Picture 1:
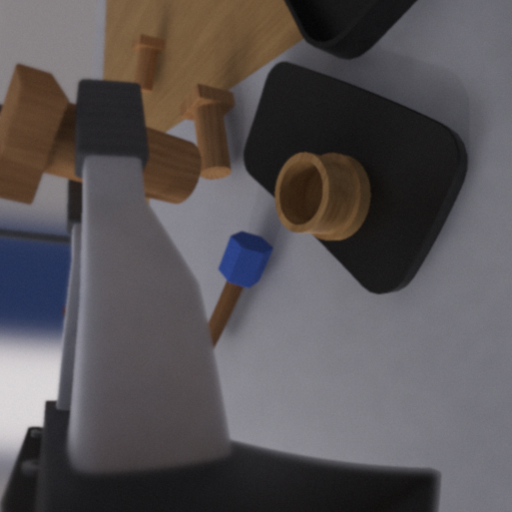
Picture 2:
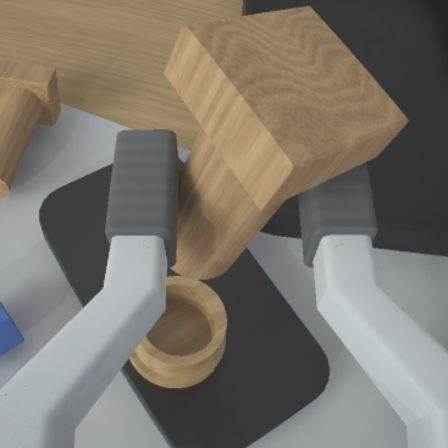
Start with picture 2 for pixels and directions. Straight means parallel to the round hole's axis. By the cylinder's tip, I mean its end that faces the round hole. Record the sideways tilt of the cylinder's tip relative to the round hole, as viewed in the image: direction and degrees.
Left, 11°
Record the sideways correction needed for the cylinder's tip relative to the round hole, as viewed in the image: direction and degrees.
Right, 11°
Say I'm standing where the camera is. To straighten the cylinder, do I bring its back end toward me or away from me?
Toward
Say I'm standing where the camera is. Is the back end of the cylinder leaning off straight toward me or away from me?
Away
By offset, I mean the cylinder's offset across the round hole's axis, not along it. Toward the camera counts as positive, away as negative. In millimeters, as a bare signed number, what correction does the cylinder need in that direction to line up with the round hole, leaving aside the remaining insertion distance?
1.3
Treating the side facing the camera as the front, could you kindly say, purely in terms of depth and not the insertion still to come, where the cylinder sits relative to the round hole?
Behind it
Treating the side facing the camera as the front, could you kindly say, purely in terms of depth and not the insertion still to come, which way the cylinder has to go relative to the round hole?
Toward the front
